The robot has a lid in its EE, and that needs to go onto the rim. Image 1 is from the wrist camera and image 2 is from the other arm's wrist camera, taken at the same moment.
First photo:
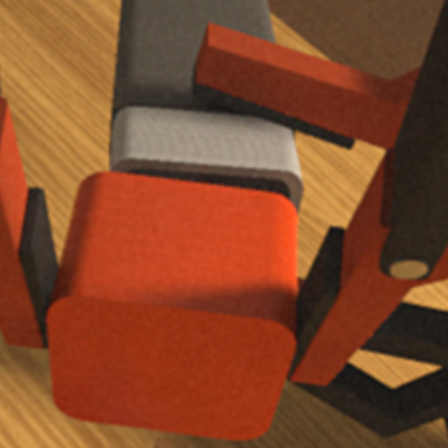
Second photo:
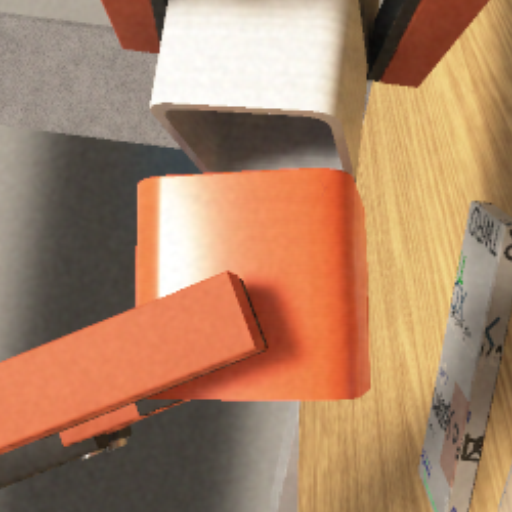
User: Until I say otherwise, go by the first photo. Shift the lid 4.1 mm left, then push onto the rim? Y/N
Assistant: No. That move goes the wrong way. Swing the lid's rear end 6 degrees right and 7 degrees closer to the camera, pivoting on its leading end. Shift the lid 4.1 mm right. Then slide it straight on.

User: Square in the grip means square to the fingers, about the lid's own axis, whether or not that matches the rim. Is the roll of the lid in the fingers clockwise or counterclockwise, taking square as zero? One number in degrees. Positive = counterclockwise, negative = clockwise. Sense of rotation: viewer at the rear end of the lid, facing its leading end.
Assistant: 0
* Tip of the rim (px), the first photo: (200, 233)
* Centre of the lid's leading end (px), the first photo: (181, 253)
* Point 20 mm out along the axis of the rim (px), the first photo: (203, 291)
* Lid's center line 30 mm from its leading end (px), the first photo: (167, 363)
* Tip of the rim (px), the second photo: (261, 150)
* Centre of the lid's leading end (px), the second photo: (261, 198)
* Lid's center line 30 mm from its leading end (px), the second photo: (263, 374)
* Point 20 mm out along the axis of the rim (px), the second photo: (245, 265)
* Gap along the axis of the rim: 7.4 mm
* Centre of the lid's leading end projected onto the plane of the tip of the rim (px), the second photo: (267, 157)
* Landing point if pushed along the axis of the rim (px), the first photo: (180, 233)

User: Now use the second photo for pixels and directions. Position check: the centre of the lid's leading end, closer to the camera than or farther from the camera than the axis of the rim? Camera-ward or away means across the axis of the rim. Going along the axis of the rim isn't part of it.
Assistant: Farther

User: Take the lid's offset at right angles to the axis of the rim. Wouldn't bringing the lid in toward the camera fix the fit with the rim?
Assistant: Yes
